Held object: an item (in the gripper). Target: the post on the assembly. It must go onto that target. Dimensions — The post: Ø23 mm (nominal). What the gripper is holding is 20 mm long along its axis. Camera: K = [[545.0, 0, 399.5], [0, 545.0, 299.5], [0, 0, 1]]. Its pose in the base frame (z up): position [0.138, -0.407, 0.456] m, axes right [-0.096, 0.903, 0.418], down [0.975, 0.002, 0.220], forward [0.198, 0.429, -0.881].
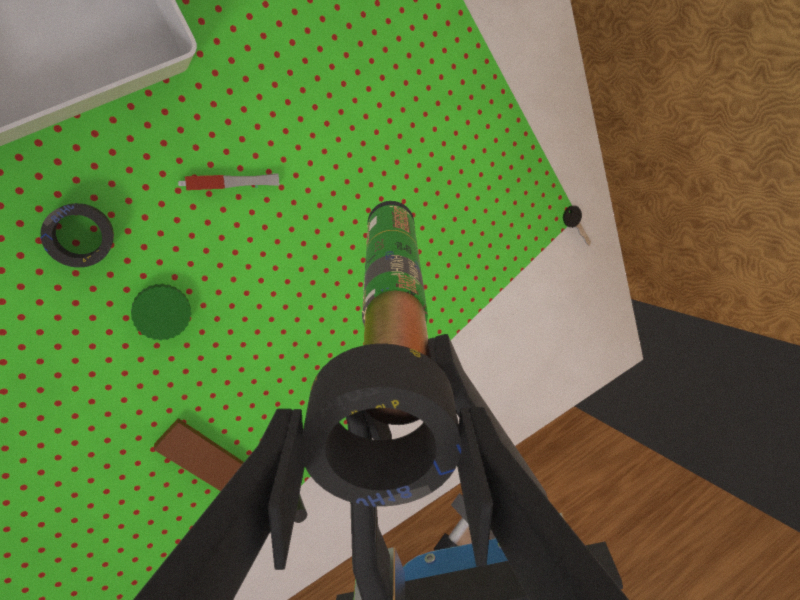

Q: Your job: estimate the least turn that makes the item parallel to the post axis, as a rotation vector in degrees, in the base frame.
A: [0, -1, 0]
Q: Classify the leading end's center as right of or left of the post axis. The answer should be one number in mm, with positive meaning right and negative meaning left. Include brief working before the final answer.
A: Leading end at [381, 402], post at [398, 396]
Gap along the axis ≈ 2.3 mm
Pushed straight on, it lands at [381, 398]
Its miss has a component of 16.9 px left
Scale that way ≈ 3.27 px/mm
Offset = 16.9 / 3.27 = 5.2 mm
Final answer: -5.2
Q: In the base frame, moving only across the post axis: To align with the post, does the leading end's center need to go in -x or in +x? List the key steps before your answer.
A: Move right ≈ 5.2 mm, along [-0.11, 0.91, 0.39]
Move away from the camera ≈ -0.5 mm, along [0.95, 0.21, -0.22]
x: 5.2 × -0.11 + -0.5 × 0.95 = -1.0 mm
Final answer: -x
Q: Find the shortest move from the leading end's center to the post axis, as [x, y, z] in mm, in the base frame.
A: [-1.1, 4.6, 2.2]
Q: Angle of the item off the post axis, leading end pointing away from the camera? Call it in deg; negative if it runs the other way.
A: -1
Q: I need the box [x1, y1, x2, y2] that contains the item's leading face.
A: [309, 342, 452, 455]
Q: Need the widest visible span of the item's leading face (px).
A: 143 px
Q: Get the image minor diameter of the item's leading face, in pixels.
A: 112 px
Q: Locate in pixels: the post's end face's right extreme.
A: [435, 395]
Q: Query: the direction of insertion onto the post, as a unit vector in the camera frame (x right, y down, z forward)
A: [-0.03, -0.47, 0.88]
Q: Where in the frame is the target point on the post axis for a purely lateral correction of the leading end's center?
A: [398, 400]
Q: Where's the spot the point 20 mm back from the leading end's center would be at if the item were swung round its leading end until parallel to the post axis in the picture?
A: [381, 449]
